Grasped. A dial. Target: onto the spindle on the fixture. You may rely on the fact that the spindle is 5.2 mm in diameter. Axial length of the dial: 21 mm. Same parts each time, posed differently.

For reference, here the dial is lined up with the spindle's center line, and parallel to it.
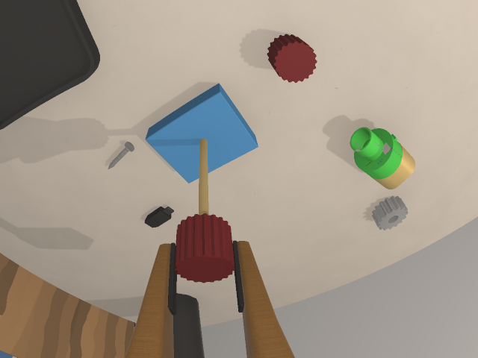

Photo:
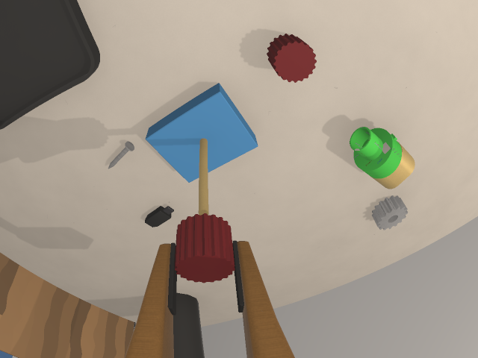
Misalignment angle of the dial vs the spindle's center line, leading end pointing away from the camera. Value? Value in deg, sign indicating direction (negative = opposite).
0
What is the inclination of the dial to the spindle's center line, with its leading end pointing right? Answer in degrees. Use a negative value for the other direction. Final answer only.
0

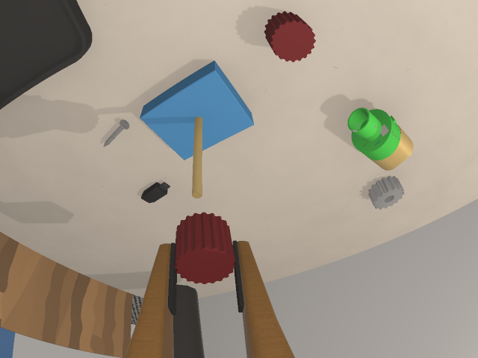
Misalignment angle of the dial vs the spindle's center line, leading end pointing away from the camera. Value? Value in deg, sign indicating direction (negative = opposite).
16
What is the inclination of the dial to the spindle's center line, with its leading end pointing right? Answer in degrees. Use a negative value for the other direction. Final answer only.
-1

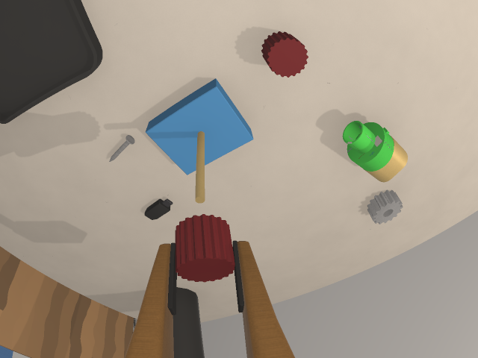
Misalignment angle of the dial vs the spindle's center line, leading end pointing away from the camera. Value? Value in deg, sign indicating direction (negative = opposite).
-4
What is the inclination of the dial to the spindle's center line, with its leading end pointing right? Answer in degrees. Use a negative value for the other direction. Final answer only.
-3

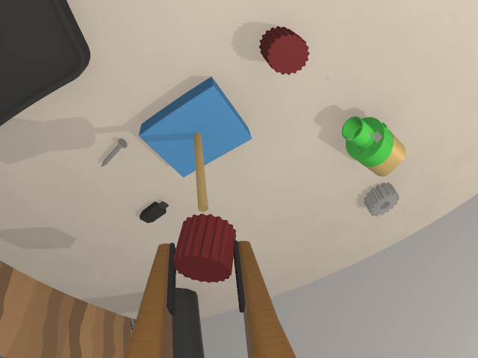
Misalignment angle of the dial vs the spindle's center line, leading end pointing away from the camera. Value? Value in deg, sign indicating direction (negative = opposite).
1
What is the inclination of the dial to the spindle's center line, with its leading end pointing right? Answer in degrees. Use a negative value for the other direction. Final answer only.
14

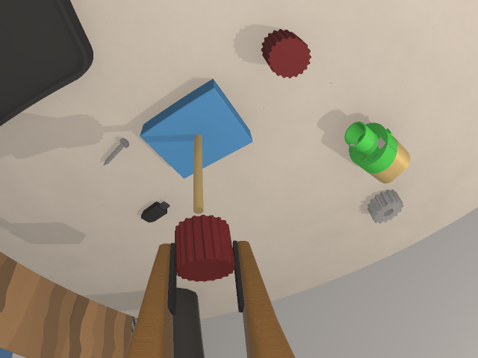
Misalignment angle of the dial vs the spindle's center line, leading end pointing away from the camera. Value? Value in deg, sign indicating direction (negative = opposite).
-4
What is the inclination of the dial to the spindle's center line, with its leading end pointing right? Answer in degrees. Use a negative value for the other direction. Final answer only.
-3

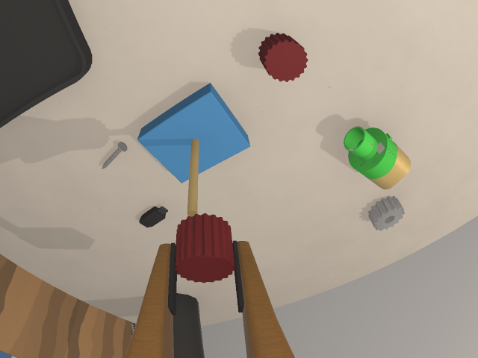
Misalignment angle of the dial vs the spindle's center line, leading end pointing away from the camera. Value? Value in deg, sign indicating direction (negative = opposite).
0
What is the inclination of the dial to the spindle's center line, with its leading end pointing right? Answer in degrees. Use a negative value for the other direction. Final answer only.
0

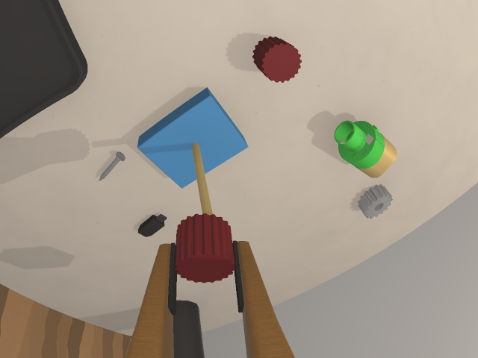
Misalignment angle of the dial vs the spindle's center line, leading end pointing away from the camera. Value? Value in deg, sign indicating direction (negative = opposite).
0
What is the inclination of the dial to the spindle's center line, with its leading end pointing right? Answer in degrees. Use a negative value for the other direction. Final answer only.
7
